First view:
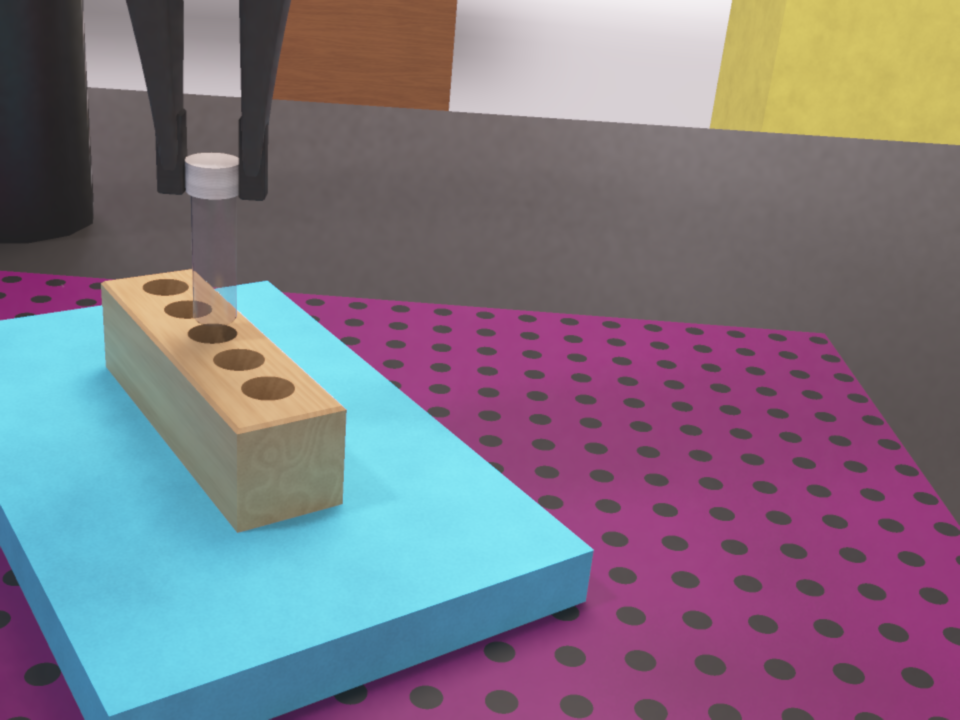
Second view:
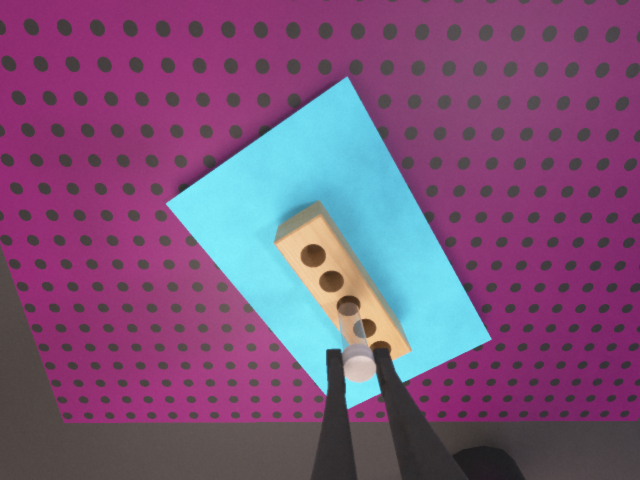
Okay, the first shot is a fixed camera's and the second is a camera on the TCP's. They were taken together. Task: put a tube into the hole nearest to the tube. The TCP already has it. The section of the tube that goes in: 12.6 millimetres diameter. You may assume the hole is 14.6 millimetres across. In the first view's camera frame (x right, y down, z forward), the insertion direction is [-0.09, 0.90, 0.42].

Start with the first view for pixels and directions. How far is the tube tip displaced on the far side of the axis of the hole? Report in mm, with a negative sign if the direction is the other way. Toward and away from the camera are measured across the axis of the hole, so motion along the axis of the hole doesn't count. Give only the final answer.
0
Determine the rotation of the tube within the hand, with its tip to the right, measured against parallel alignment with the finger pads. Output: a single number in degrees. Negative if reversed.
0
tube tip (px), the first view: [215, 318]
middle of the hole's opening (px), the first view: [212, 333]
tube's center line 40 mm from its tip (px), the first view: [213, 189]
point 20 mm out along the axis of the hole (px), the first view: [211, 270]
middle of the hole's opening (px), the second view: [348, 305]
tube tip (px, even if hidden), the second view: [348, 310]
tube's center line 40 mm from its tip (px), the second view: [357, 356]
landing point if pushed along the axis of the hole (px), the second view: [347, 306]
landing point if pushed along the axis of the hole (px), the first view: [215, 332]
